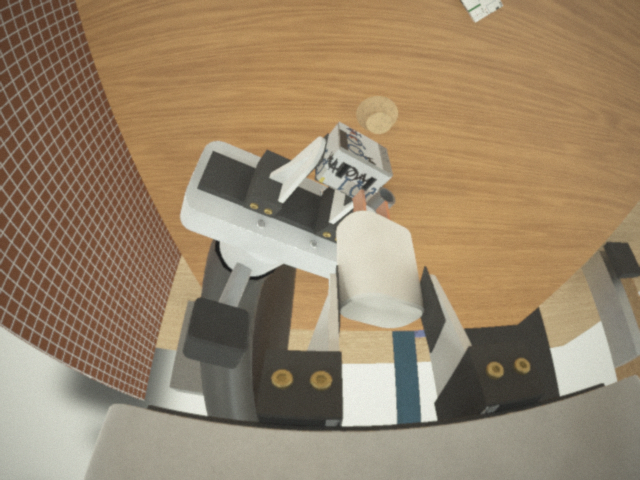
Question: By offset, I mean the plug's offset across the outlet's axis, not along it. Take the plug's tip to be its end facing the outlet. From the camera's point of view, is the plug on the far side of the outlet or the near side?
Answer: The far side
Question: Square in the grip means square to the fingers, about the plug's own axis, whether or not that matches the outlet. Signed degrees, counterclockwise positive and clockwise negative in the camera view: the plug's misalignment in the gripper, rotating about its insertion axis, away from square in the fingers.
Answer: -31°
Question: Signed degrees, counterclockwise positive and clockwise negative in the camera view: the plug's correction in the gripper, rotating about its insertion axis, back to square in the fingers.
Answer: 31°
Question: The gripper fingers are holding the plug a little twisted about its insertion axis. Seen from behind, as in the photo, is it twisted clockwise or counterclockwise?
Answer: Clockwise
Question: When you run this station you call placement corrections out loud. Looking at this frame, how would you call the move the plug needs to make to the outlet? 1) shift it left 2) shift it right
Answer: 1
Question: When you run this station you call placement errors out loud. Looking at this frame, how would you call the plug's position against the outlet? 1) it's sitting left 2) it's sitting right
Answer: 2
